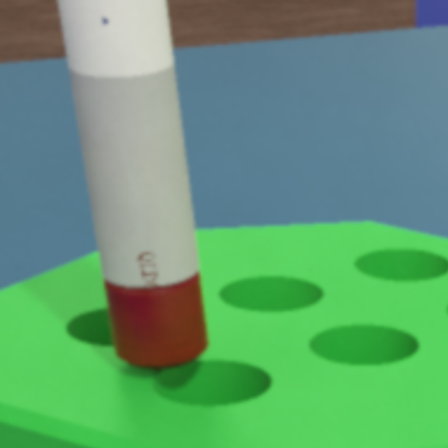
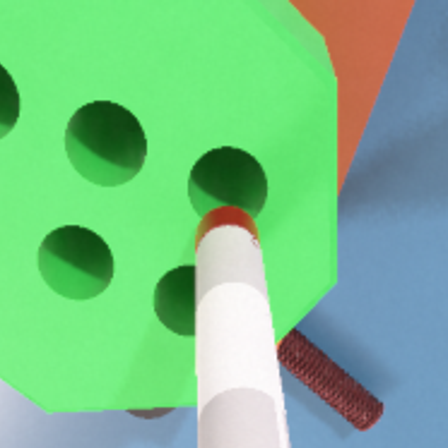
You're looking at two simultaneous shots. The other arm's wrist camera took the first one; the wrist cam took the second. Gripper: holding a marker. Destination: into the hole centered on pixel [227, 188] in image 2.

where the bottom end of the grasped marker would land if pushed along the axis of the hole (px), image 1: (164, 367)
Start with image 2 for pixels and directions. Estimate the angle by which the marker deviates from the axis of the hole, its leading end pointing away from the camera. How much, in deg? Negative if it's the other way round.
-1
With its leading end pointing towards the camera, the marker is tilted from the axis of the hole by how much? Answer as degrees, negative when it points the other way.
1
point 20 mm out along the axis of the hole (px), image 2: (225, 224)
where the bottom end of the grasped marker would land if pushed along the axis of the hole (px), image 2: (227, 232)
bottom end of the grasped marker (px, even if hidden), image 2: (227, 235)
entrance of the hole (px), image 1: (213, 382)
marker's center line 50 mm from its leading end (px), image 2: (236, 358)
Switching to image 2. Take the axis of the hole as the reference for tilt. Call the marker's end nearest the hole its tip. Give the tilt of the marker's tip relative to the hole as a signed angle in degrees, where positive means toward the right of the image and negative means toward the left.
-3°
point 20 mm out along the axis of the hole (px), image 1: (202, 226)
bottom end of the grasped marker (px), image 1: (163, 353)
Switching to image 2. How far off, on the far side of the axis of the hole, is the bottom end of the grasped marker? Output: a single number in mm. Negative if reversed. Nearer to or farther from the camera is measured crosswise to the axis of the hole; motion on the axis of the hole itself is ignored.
7.9
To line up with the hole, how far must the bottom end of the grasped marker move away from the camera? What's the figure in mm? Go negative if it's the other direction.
-7.9
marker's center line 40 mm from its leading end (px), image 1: (116, 28)
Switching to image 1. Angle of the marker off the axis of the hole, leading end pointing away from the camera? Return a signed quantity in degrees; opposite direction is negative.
1
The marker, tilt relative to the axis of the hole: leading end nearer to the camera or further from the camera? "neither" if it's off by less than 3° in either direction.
neither
